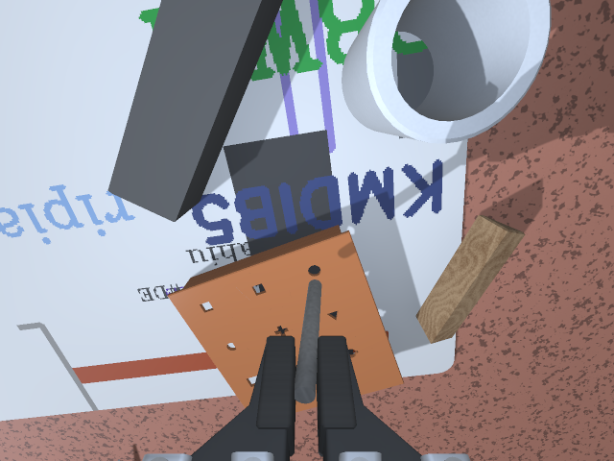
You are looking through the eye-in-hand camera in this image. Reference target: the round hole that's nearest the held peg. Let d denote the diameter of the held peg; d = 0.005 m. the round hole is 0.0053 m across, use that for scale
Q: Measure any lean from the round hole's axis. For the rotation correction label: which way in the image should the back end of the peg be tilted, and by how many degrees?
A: Right, 5°
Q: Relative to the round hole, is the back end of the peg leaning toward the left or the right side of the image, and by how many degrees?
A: Toward the left side, 5 degrees
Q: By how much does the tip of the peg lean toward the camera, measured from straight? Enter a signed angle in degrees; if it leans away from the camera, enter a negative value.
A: -2°
